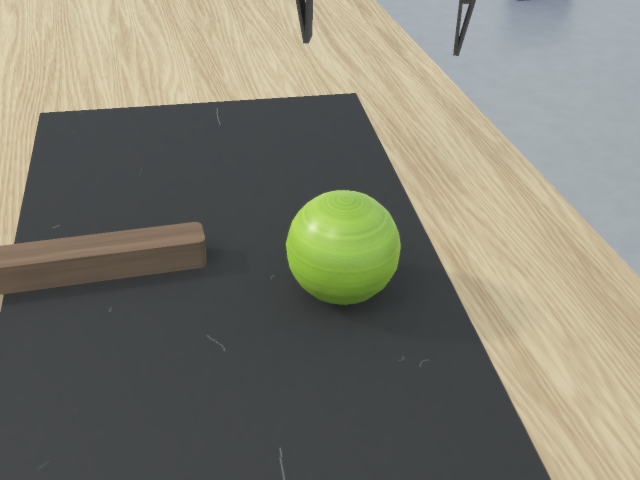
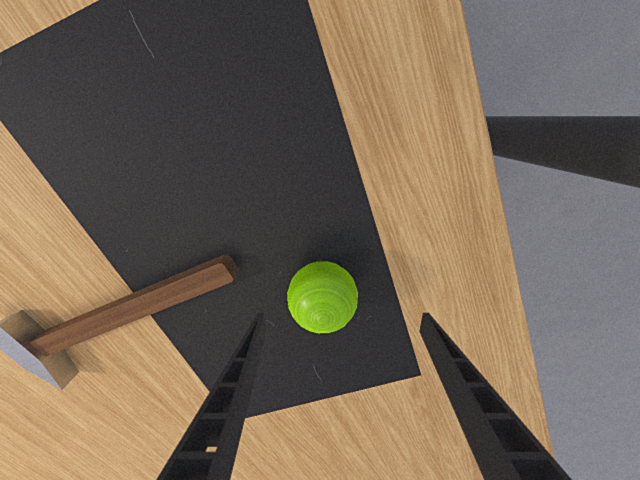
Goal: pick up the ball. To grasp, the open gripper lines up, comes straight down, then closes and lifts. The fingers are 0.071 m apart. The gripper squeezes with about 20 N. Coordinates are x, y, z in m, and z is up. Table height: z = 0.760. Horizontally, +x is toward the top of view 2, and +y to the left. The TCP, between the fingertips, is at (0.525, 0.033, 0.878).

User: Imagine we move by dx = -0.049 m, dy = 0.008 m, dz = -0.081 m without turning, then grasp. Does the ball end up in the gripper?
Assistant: Yes.

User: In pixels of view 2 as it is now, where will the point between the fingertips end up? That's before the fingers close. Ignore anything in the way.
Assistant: (322, 301)

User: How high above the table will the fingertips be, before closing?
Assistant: 0.036 m
